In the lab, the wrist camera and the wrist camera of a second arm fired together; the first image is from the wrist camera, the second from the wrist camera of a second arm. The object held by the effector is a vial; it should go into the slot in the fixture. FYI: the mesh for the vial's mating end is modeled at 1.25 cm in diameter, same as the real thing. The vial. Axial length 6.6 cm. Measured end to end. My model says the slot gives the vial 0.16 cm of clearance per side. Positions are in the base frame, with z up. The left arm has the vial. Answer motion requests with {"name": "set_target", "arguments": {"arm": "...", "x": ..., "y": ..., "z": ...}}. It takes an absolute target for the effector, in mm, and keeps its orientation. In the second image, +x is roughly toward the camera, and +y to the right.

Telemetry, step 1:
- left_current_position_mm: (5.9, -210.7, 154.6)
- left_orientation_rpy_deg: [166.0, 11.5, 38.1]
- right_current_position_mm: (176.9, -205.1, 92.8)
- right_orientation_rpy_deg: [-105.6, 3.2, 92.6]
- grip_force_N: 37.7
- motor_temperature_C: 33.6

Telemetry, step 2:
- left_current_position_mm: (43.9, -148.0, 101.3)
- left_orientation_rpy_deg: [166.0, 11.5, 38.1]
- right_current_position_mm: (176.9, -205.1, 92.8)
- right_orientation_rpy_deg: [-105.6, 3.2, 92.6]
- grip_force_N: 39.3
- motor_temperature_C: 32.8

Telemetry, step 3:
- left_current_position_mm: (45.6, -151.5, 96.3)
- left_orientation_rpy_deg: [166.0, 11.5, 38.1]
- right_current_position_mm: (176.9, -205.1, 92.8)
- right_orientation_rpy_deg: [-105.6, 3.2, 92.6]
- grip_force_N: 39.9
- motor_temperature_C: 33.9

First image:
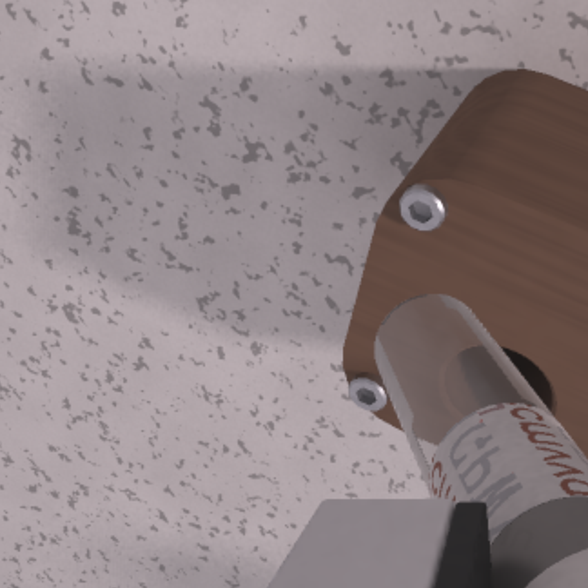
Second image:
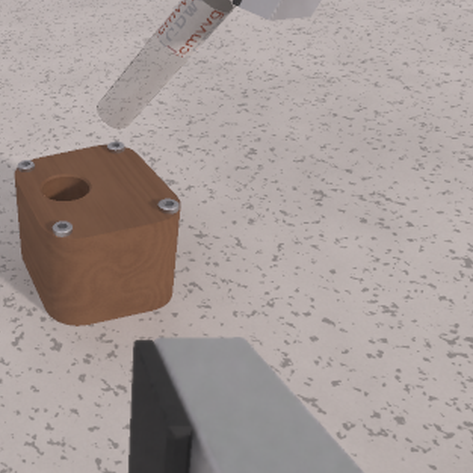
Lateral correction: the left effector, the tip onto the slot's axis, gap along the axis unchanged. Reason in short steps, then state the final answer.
Now at (45.6, -151.5, 96.3)
Move by (14.0, -16.4, 0.0)
x: 45.6 + 14.0 = 59.6
y: -151.5 - 16.4 = -167.9
z: 96.3 + 0.0 = 96.3
Answer: {"name": "set_target", "arguments": {"arm": "left", "x": 59.6, "y": -167.9, "z": 96.3}}
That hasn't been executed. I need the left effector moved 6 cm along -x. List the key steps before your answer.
Now at (45.6, -151.5, 96.3)
Move by (-60.0, 0.0, 0.0)
x: 45.6 - 60.0 = -14.4
y: -151.5 + 0.0 = -151.5
z: 96.3 + 0.0 = 96.3
Answer: {"name": "set_target", "arguments": {"arm": "left", "x": -14.4, "y": -151.5, "z": 96.3}}
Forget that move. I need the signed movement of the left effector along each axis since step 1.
(39.7, 59.2, -58.3)
